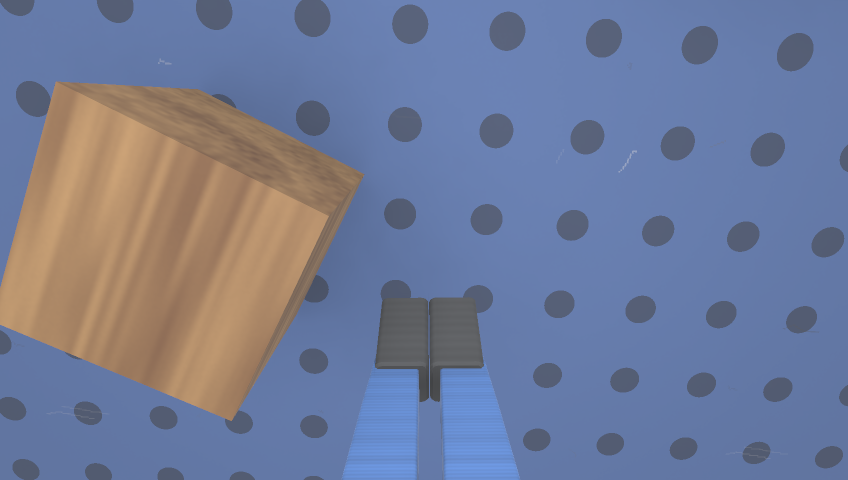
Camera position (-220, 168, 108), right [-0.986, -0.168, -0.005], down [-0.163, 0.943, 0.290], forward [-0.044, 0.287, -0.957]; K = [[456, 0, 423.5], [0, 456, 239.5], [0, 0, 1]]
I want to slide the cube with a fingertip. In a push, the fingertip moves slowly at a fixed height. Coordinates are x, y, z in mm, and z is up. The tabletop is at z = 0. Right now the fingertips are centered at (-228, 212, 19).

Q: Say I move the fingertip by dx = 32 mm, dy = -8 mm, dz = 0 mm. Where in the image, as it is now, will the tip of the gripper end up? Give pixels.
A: (282, 259)

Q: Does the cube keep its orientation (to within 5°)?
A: Yes.
